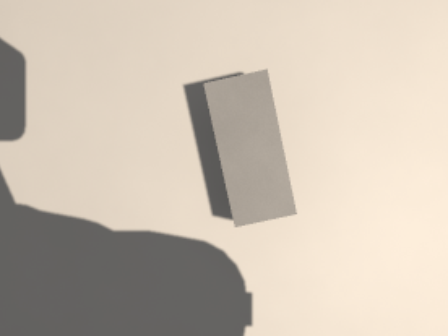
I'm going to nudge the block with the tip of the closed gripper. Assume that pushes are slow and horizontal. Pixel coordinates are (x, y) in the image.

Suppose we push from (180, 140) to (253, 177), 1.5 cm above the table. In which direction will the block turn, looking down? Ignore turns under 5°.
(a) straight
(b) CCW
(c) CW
b
